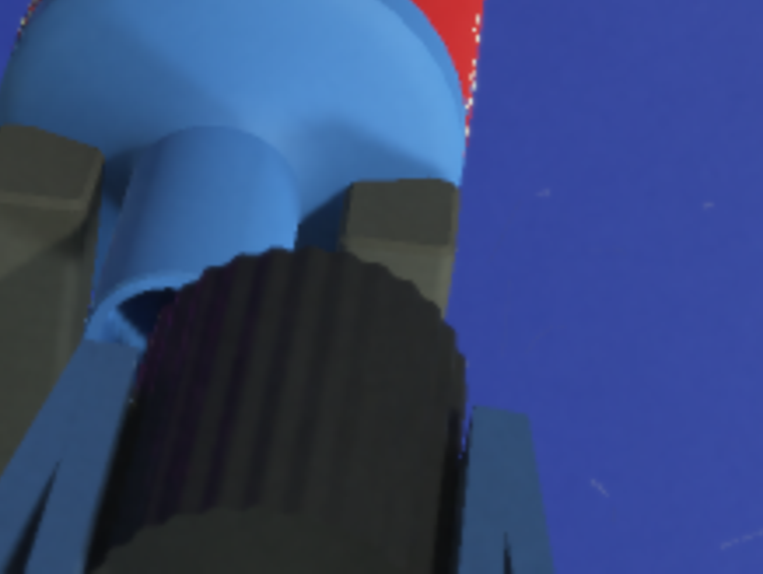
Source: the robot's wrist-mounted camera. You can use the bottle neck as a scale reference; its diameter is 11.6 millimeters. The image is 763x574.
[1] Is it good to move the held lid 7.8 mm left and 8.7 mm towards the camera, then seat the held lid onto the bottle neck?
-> Not yet. That move goes the wrong way. Move the held lid 7.8 mm left and 8.7 mm away from the camera. Then push it straight on.
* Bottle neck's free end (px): (175, 349)
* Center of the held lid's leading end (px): (306, 376)
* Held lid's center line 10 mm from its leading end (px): (280, 510)
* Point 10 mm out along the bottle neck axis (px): (144, 470)
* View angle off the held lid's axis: 42 degrees
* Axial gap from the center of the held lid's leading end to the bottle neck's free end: 9.7 mm
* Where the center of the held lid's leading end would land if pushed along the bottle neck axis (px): (327, 263)
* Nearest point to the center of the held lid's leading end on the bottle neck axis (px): (145, 466)
